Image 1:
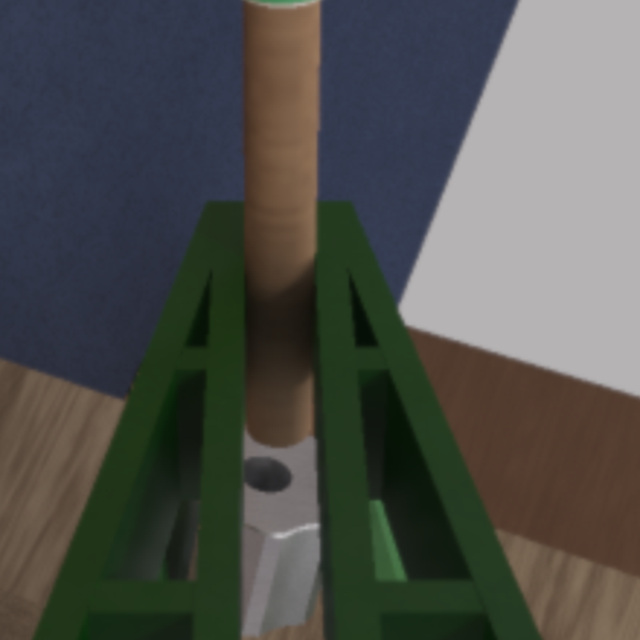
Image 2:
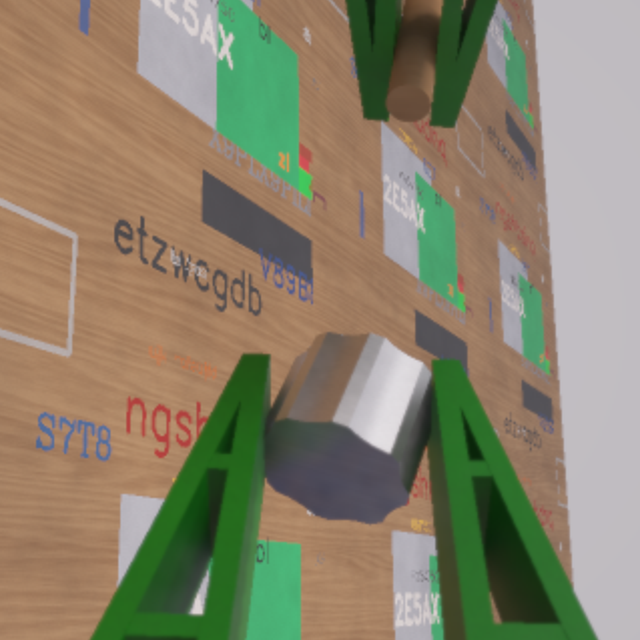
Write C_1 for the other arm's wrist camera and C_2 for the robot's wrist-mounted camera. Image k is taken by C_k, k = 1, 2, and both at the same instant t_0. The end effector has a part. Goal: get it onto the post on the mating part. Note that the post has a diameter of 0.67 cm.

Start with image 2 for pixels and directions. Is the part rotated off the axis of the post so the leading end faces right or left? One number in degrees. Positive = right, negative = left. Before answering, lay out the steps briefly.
Leading end at [366, 384]
10 mm back along its center line: [346, 434]
If it were straight, that would be at [358, 439]
The difference has a component of 12.8 px left
At about 7.11 px/mm, that's 12.8 / 7.11 = 1.8 mm
Its tail end leans asin(1.8 / 10) = 10° that way, so its leading end points right
Answer: +10
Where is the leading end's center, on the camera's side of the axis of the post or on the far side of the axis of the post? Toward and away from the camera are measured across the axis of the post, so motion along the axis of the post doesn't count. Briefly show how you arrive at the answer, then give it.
Image 2: leading end at [366, 384], post at [408, 104]
Image 1: leading end at [265, 474], post at [278, 425]
Let g be the gap along the axis, d the offset away from image 2's camera, and s the offset to the right in image 2
s ≈ 0.4 mm
In image 2 it looks 40.9 mm out along the axis: 0.59 g + 0.81 d = 40.9
In image 1 it looks 6.1 mm out along the axis: 0.75 g - 0.65 d - 0.05 s = 6.1
Solving: g = 31.8 mm, d = 27.3 mm
Answer: Far side
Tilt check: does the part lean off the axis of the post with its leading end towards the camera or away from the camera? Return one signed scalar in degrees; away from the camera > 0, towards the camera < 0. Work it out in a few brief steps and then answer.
Leading end at [366, 384]
10 mm back along its center line: [346, 434]
If it were straight, that would be at [358, 439]
The difference has a component of 1.4 px towards the camera
At about 4.18 px/mm, that's 1.4 / 4.18 = 0.3 mm
Its tail end leans asin(0.3 / 10) = 2° that way, so its leading end points away from the camera
Answer: +2
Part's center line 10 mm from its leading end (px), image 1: [251, 532]
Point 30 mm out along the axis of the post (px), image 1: [276, 630]
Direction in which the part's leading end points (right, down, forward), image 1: [0.18, -0.86, -0.48]
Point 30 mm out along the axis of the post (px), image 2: [386, 241]
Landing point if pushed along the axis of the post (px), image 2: [389, 237]
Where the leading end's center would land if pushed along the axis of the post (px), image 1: [265, 270]
